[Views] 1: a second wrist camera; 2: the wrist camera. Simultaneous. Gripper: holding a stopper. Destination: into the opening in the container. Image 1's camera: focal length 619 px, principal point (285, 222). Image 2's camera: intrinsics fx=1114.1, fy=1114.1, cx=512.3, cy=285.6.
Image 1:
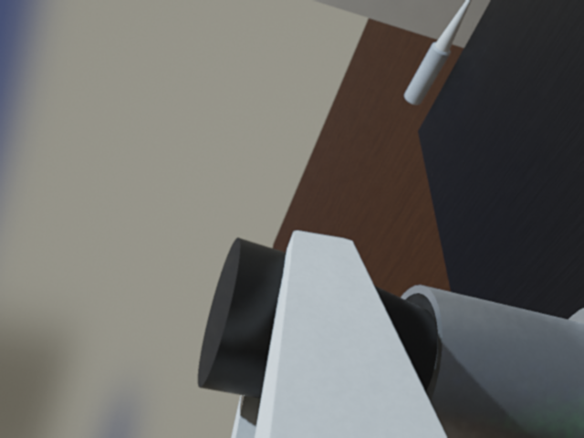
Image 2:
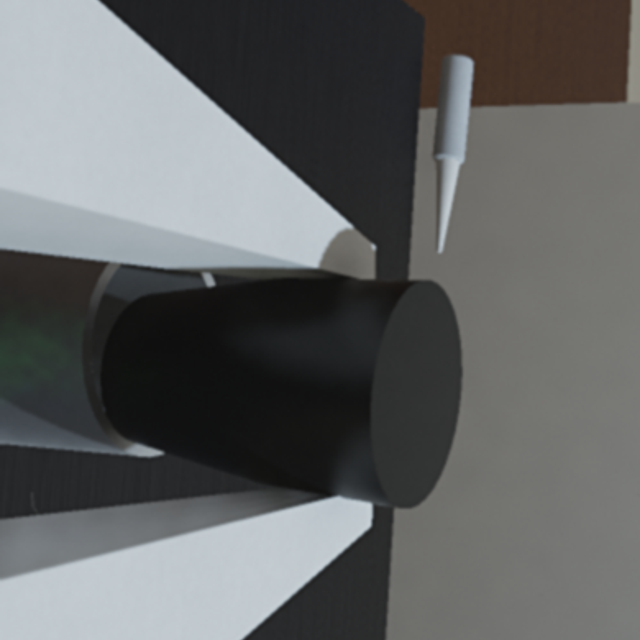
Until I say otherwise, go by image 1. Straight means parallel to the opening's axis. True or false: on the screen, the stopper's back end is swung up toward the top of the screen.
True
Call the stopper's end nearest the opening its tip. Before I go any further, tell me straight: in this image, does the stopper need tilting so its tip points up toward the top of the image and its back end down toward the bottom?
Yes
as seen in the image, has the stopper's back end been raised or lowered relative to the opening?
it's been raised.
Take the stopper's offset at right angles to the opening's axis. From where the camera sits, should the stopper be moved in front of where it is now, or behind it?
behind
